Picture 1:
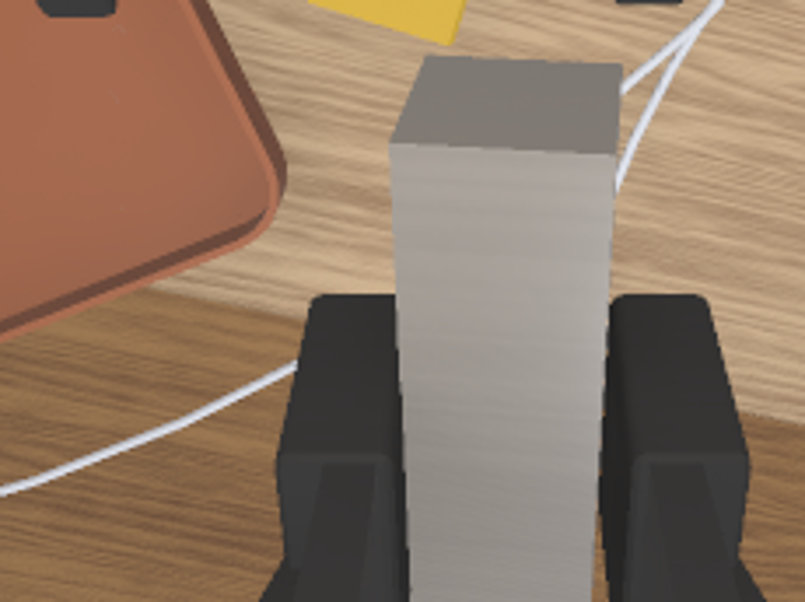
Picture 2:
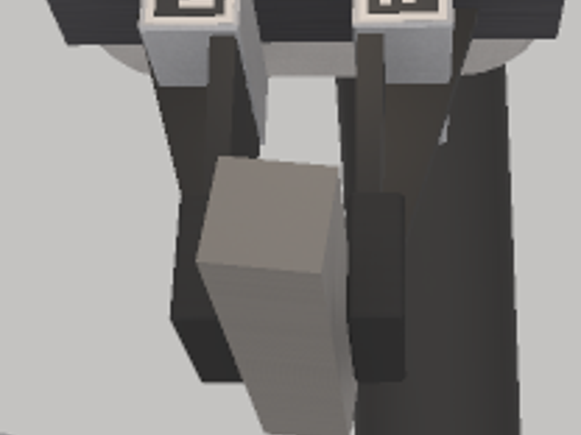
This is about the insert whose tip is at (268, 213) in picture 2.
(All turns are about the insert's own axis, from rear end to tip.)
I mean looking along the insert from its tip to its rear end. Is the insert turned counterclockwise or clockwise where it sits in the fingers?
clockwise
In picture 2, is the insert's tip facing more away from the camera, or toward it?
toward
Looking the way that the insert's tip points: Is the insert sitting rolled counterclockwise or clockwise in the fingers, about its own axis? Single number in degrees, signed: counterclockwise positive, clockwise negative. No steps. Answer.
+6.9
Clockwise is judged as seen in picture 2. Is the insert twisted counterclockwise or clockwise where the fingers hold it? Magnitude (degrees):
6.9° clockwise
